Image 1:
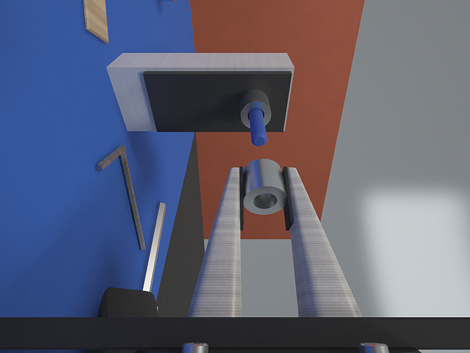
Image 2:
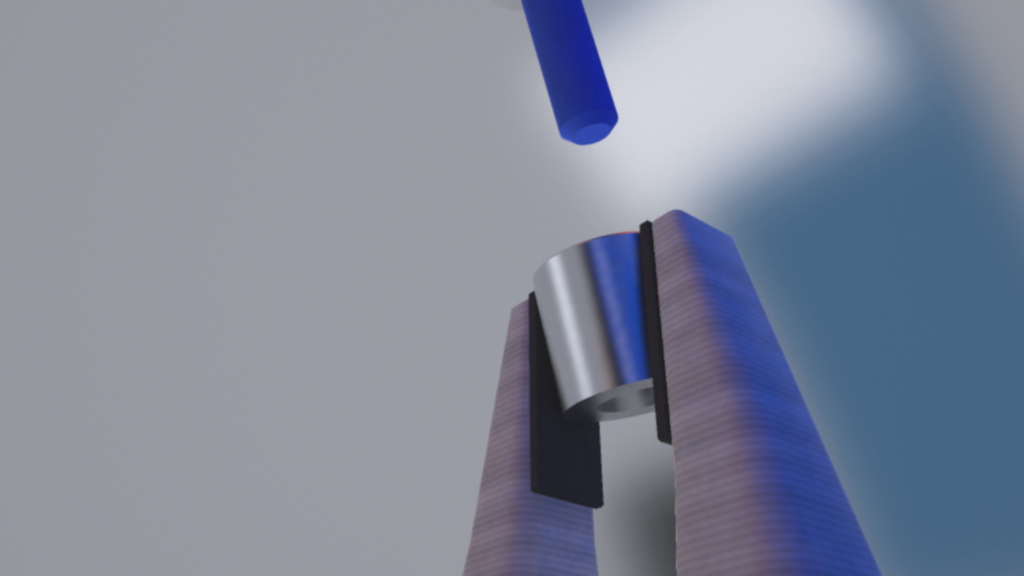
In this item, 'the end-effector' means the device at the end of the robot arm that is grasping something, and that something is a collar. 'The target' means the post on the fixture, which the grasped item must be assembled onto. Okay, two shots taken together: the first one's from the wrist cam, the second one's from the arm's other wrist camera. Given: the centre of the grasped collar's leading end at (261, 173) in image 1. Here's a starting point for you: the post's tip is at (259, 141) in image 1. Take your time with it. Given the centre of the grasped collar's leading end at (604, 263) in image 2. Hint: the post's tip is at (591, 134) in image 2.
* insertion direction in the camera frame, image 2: [-0.23, -0.91, 0.33]

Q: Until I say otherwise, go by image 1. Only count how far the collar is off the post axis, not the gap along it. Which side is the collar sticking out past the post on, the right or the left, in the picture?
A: left

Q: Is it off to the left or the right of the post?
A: left

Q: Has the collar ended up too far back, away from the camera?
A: Yes

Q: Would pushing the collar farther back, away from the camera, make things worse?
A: Yes

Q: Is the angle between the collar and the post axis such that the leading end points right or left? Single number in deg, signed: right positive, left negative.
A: -0.1

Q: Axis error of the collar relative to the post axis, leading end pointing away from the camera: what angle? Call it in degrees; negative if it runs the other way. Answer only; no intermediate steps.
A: -2.1

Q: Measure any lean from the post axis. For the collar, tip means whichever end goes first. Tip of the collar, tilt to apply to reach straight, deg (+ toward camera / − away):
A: -2.1°
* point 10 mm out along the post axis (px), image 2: (619, 224)
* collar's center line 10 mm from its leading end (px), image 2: (631, 366)
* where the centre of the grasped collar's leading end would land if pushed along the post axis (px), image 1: (258, 149)
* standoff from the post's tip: 1.43 cm
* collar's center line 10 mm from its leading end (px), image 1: (264, 194)
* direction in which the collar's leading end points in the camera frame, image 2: [-0.20, -0.92, 0.35]
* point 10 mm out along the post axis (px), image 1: (261, 157)
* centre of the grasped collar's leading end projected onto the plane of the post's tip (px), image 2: (565, 128)
